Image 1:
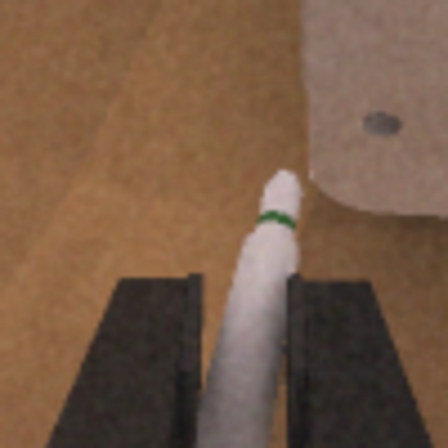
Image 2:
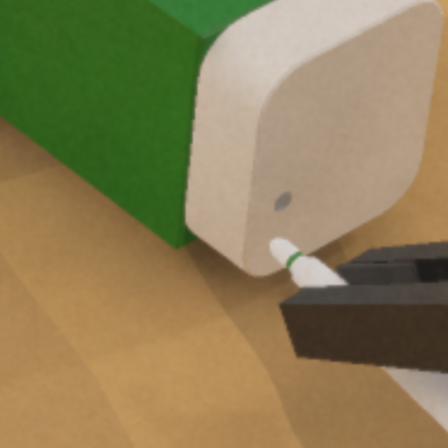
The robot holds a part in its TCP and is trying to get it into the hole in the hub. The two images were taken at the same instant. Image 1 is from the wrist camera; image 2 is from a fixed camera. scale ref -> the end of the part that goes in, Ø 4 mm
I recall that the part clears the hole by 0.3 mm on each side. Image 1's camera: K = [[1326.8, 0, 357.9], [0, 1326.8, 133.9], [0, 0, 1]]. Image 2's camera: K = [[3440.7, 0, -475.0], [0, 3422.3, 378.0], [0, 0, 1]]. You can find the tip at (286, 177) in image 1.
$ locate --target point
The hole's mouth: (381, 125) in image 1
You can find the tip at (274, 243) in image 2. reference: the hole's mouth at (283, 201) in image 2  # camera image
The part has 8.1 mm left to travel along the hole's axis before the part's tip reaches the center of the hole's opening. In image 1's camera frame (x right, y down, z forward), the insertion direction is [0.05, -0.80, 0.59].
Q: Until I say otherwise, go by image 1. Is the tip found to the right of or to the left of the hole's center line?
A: left
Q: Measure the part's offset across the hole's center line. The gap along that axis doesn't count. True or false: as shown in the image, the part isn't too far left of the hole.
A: False
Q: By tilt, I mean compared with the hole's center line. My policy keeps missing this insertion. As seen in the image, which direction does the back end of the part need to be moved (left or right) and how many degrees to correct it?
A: Right, 5 degrees
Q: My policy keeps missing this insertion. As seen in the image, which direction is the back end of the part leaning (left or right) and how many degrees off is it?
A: Left, 5 degrees
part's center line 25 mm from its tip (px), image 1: (241, 389)
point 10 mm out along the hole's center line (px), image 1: (377, 200)
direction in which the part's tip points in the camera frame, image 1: [0.14, -0.80, 0.59]
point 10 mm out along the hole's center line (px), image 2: (321, 229)
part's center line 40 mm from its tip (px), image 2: (417, 369)
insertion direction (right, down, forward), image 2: [-0.56, -0.55, 0.62]
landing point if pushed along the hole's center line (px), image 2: (243, 220)
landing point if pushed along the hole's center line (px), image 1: (292, 116)
